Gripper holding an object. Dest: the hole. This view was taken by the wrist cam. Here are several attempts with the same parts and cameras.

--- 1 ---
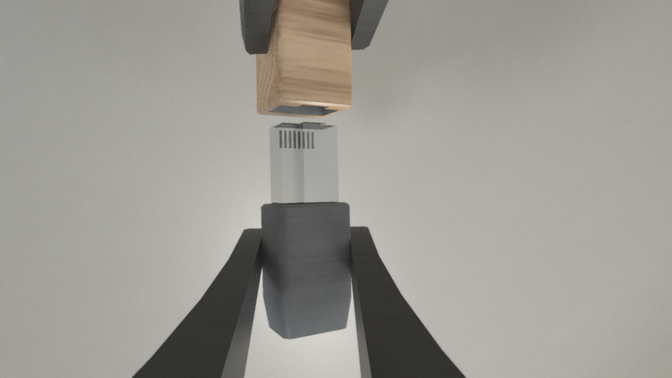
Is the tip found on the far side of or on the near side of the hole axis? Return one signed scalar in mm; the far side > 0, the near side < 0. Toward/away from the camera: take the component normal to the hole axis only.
0.1
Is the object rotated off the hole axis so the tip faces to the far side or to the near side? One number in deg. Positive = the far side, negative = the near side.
0
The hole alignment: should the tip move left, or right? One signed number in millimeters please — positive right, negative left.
0.1
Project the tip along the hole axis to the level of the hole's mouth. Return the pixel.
(303, 111)

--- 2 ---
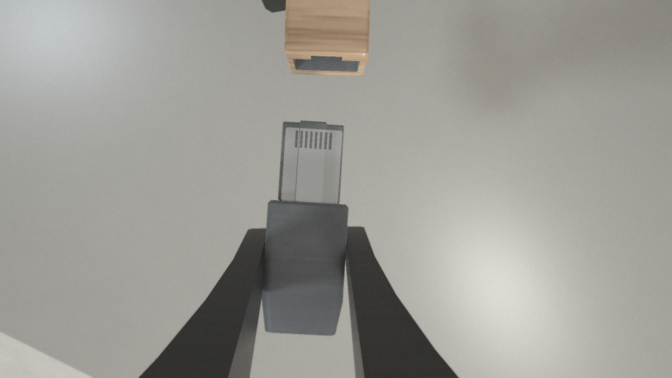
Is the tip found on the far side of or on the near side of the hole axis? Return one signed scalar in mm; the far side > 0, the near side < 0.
3.6
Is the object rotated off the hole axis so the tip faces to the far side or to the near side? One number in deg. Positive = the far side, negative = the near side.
2
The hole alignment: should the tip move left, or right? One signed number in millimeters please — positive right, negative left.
2.1
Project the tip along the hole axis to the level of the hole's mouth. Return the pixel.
(315, 70)

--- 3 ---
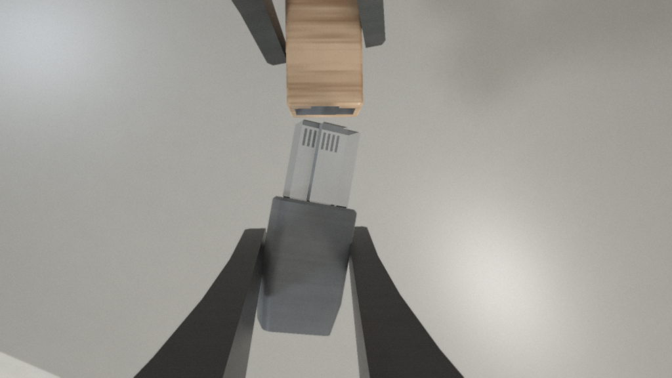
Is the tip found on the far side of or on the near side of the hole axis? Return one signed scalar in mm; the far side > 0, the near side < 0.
-4.2
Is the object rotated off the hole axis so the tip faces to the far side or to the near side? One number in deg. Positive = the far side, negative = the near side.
2
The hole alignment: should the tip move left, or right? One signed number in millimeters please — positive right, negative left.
-0.5
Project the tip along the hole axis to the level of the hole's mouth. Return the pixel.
(327, 107)

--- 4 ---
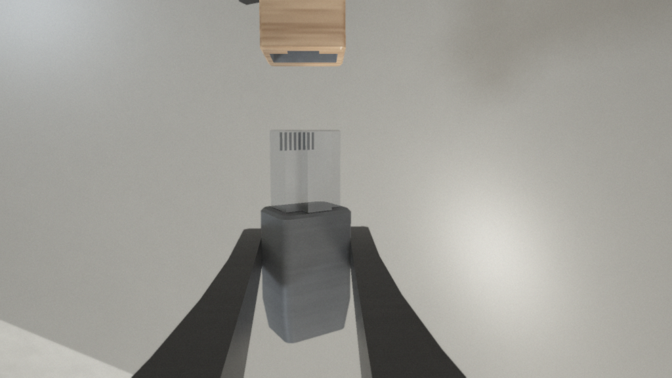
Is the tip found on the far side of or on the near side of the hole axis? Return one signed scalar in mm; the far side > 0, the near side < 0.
0.0
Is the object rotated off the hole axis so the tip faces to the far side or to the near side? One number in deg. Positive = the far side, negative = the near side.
-4
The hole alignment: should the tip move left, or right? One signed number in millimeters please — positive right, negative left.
0.0
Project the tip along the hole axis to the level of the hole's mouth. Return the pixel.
(304, 58)

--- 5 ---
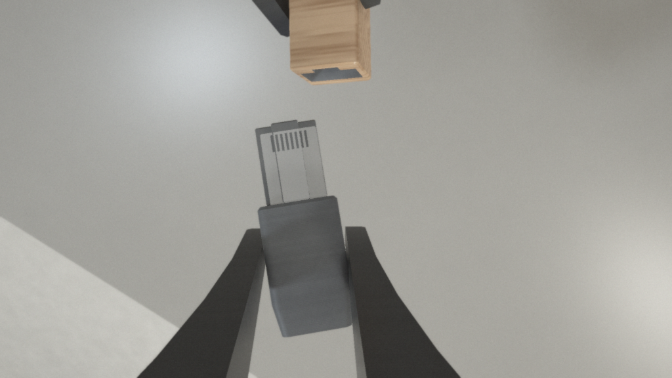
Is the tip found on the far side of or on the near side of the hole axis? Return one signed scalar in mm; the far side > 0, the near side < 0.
-8.4
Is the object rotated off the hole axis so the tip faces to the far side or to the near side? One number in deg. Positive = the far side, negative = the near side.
3
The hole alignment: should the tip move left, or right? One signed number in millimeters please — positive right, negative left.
9.7
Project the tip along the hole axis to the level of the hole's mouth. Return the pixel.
(285, 64)

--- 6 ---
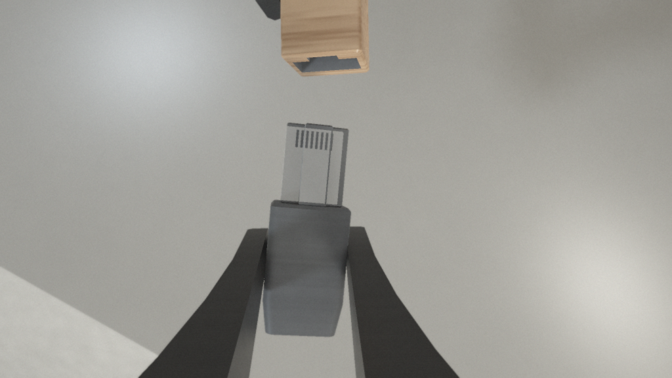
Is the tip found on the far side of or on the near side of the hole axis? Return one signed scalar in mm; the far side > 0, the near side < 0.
0.6
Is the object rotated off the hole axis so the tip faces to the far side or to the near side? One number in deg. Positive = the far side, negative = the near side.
-2
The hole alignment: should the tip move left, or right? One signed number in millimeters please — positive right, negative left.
2.3
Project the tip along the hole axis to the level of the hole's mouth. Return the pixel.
(315, 66)

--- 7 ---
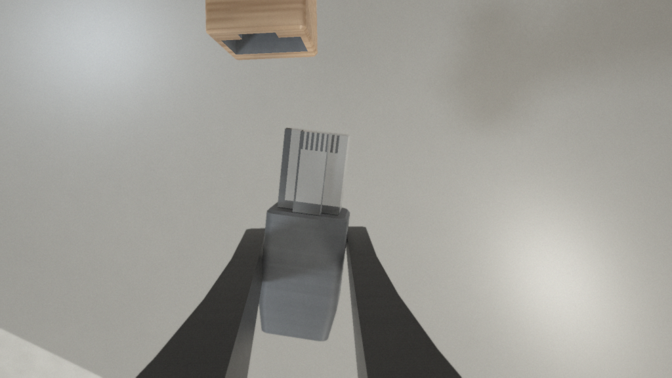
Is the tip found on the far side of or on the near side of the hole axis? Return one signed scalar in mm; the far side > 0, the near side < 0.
12.0
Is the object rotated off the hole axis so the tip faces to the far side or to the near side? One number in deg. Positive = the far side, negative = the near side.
-9
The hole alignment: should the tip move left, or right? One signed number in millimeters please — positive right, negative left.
-8.7
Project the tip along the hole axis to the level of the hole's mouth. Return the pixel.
(317, 67)

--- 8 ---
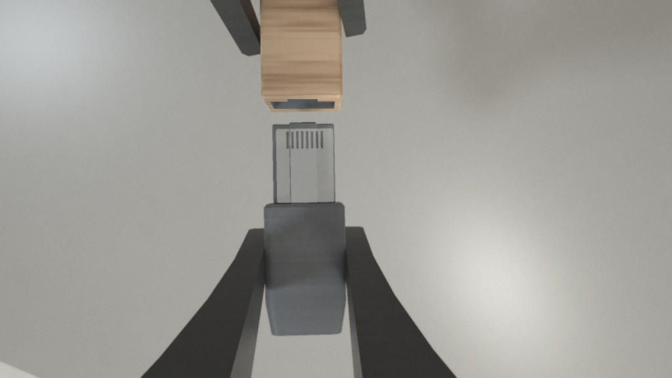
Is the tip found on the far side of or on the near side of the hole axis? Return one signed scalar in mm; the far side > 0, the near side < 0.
0.0
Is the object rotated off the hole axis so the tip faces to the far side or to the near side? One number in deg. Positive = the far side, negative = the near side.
0
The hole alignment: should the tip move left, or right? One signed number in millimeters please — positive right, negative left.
0.0
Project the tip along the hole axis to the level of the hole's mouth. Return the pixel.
(303, 105)
